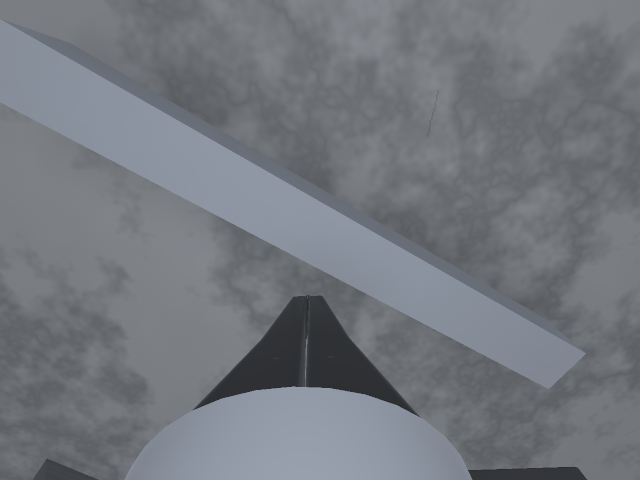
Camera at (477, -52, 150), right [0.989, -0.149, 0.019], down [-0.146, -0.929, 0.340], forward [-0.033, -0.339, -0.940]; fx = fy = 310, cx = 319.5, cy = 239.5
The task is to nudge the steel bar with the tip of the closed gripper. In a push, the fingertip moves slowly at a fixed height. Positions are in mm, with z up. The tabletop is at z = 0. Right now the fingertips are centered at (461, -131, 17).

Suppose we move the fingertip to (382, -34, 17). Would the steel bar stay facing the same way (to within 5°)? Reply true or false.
true

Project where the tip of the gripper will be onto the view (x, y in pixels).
(69, 117)
